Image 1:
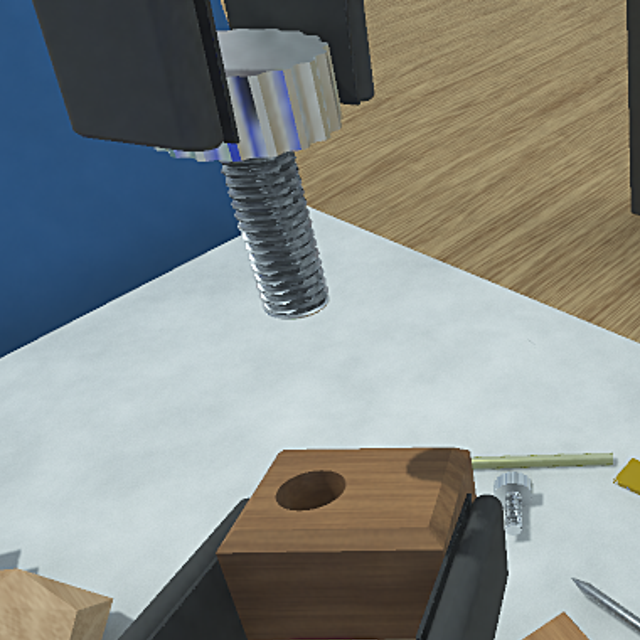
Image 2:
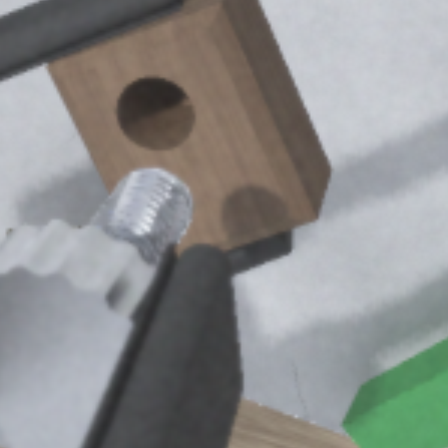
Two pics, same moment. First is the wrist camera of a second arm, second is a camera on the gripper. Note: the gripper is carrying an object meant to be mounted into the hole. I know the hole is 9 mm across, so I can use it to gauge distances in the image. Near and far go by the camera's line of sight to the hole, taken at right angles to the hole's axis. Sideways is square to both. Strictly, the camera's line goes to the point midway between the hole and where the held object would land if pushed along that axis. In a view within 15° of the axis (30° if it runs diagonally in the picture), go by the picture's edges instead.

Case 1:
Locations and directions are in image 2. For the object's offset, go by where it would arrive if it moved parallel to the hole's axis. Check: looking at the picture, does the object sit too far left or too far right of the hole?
Too far right

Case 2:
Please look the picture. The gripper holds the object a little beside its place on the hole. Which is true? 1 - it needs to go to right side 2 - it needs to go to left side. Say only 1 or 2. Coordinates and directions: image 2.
2

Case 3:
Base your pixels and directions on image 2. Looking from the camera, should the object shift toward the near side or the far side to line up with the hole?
Far side

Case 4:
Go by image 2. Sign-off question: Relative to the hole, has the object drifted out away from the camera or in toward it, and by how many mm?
In toward the camera, 3 mm

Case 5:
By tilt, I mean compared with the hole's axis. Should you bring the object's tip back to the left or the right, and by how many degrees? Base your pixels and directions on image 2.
The left, 2.7°

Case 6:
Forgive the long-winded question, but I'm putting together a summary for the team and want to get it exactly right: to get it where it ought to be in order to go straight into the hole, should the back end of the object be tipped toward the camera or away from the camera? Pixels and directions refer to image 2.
Toward

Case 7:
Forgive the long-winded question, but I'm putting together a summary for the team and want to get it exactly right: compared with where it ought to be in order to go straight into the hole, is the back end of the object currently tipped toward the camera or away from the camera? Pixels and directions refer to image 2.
Away
